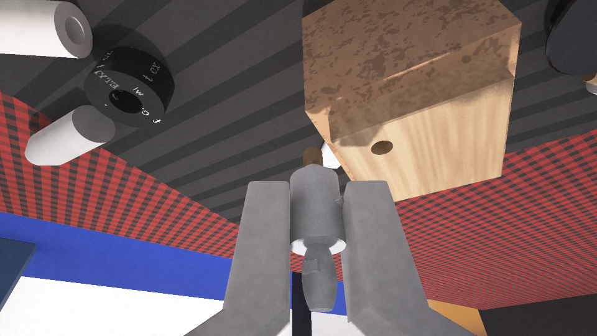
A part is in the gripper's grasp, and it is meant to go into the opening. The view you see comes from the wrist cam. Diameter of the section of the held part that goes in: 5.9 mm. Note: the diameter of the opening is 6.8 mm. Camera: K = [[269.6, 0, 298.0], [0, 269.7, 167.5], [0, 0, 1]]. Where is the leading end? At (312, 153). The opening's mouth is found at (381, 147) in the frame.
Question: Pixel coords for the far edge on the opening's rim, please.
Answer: (381, 154)

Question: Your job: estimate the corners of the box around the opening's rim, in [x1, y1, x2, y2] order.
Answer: [370, 140, 393, 154]

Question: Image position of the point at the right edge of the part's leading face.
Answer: (322, 151)

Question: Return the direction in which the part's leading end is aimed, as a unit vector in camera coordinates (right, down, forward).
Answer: [-0.01, -0.80, 0.60]

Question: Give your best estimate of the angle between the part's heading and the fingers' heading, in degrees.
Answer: 0 degrees

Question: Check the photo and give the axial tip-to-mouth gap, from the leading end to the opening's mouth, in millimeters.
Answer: 1.6 mm

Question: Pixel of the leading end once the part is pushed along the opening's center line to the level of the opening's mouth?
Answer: (312, 149)

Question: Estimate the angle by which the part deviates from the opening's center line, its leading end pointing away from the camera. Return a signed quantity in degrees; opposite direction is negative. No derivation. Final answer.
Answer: 0

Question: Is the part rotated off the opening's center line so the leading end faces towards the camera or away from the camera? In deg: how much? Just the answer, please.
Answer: 0 degrees

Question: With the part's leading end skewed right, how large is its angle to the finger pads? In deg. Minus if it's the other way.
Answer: 0

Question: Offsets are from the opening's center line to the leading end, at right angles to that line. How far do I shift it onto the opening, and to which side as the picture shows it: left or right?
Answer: 21.1 mm to the right

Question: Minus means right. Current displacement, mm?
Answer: 21.1 mm
